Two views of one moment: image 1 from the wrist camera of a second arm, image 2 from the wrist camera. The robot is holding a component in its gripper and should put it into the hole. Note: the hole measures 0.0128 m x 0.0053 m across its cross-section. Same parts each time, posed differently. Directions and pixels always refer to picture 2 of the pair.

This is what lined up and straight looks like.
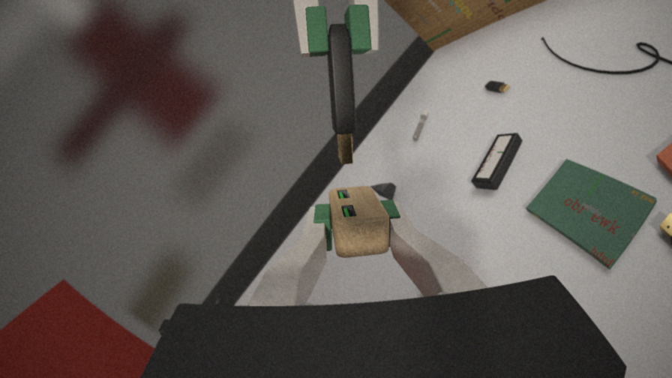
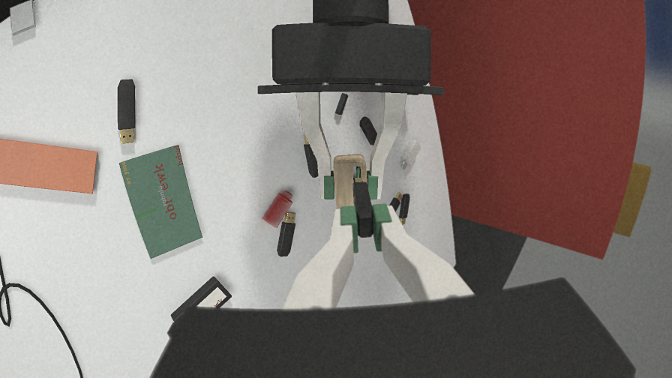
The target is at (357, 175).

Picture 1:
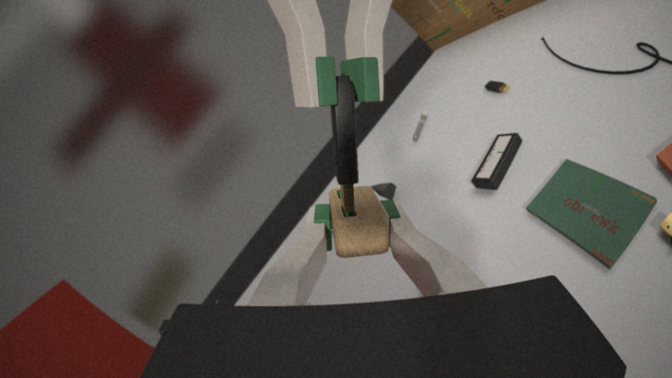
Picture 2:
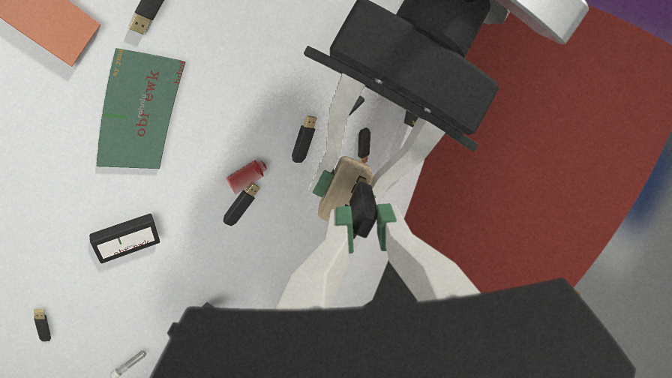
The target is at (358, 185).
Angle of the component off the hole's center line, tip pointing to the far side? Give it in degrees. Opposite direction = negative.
0.0
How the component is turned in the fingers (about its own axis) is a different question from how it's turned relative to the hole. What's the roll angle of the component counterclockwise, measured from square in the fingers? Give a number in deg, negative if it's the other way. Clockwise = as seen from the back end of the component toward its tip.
-28.0
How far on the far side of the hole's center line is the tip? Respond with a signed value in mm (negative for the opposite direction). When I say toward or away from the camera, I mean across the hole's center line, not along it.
0.0
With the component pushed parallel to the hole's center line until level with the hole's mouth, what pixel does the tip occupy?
(358, 185)
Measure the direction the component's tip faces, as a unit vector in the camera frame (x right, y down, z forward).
[0.02, -0.38, 0.92]

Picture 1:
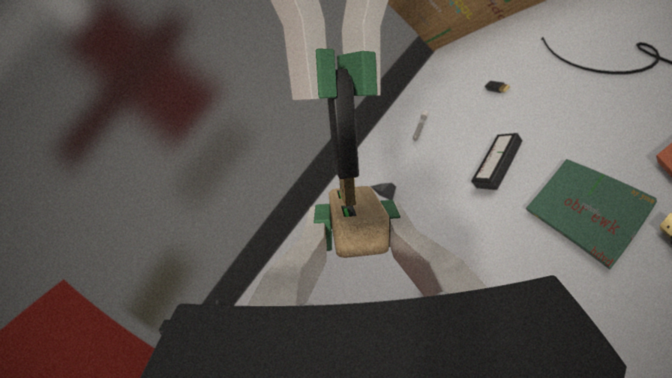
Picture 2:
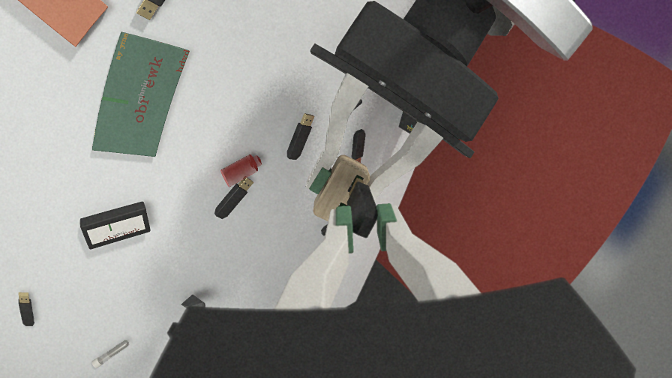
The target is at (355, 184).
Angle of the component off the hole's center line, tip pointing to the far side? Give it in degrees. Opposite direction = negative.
0.1
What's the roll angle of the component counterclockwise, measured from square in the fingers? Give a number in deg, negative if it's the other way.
-28.0
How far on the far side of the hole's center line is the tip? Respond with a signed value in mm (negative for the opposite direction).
0.0
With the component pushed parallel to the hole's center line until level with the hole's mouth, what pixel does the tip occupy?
(355, 184)
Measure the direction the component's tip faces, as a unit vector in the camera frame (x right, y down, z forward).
[-0.02, -0.37, 0.93]

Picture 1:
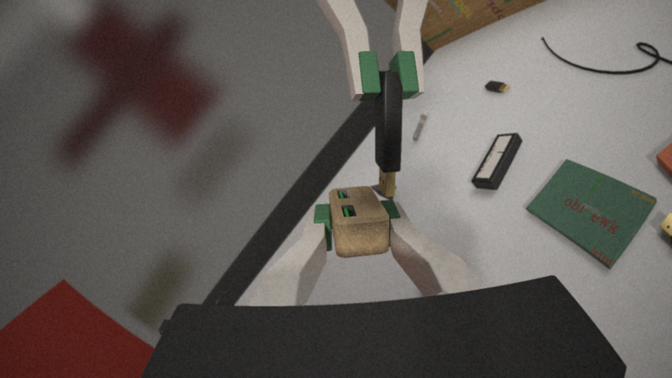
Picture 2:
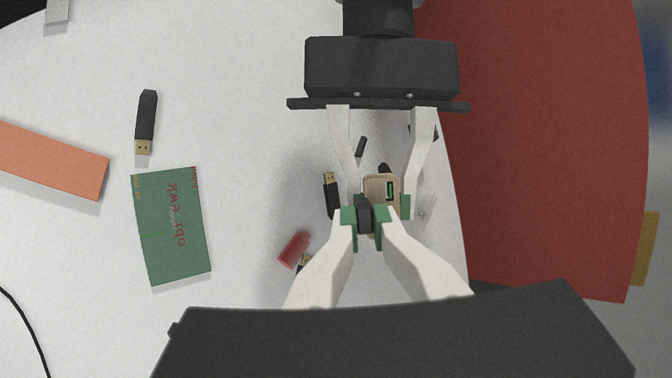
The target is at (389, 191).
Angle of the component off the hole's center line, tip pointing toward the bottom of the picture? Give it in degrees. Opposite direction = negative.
4.9
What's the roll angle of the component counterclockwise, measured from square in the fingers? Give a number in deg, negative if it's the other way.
1.5
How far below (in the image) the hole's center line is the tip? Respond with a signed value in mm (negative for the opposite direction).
10.7
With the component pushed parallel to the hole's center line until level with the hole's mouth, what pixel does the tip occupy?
(361, 207)
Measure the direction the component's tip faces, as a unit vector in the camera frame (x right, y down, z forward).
[0.07, -0.06, 1.00]

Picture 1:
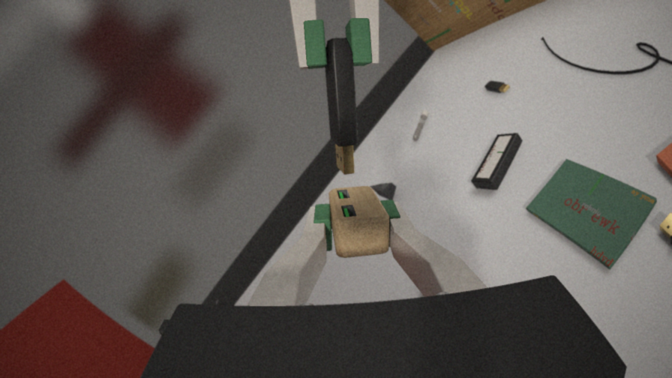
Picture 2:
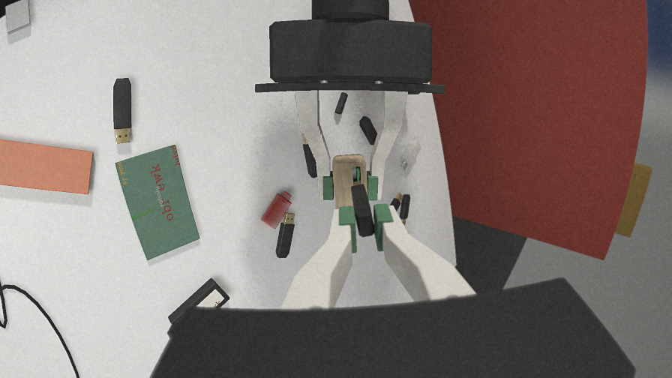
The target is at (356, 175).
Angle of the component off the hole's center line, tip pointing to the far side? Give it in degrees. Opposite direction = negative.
3.1
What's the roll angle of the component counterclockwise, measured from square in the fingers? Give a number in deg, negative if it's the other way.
8.3
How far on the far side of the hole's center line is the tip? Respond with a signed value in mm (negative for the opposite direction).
3.9
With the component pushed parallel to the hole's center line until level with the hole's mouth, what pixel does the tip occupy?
(356, 181)
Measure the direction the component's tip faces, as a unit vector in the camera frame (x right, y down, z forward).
[0.02, -0.33, 0.94]
